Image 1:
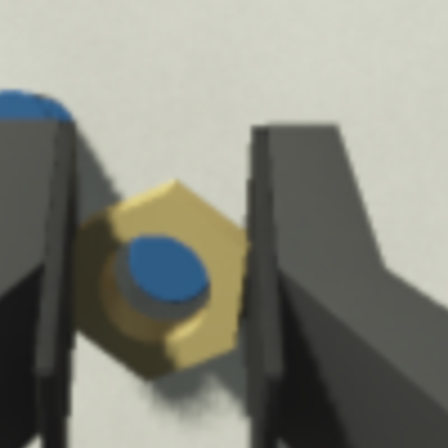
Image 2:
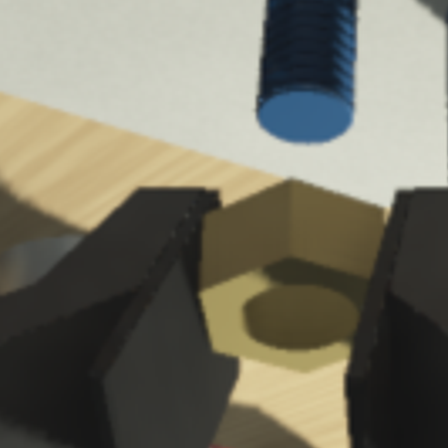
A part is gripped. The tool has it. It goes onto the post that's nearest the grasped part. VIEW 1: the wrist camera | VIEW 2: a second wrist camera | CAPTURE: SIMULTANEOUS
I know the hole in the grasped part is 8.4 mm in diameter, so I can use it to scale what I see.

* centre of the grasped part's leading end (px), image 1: (166, 269)
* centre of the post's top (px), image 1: (173, 258)
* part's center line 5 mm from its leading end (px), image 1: (158, 283)
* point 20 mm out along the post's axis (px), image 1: (158, 279)
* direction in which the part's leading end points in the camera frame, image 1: [0.04, -0.20, 0.98]
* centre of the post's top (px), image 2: (304, 119)
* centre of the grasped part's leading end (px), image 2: (297, 239)
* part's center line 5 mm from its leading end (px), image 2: (298, 297)
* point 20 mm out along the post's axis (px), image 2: (293, 361)
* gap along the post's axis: 10.6 mm
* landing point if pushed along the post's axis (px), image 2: (304, 118)
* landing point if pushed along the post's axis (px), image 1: (173, 259)

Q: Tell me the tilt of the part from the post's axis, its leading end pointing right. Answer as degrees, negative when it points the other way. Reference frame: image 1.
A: +4

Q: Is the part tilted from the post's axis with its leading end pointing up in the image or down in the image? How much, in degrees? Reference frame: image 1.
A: up, 8°

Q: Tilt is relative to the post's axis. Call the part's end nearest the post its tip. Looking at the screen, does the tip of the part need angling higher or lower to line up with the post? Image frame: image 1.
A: Lower
